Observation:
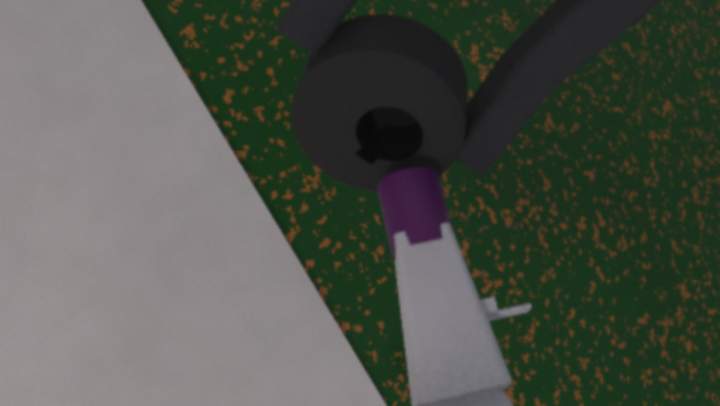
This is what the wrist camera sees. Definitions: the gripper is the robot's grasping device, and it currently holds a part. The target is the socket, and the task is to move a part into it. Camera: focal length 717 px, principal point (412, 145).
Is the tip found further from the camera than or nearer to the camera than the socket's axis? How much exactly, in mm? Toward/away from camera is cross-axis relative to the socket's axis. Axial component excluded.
further, 7.5 mm
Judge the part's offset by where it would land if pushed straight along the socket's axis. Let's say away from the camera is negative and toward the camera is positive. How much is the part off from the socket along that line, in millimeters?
-7.5 mm
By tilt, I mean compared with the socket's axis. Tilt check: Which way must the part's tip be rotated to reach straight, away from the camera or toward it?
The tip must be rotated 24° away from the camera.
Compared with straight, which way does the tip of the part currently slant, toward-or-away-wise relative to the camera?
Toward the camera
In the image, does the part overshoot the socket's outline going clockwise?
No.
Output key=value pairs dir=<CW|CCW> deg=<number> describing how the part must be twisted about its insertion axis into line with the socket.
dir=CW deg=38
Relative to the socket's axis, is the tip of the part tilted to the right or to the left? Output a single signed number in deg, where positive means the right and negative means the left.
-22
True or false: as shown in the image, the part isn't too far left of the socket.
True
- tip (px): (407, 180)
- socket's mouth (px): (389, 134)
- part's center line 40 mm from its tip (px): (456, 379)
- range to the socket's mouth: 14.5 cm
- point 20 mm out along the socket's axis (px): (375, 201)
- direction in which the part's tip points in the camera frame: [-0.23, -0.88, 0.42]
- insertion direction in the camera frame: [0.10, -0.61, 0.78]
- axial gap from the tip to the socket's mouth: 4.1 mm
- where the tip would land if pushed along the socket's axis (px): (409, 167)
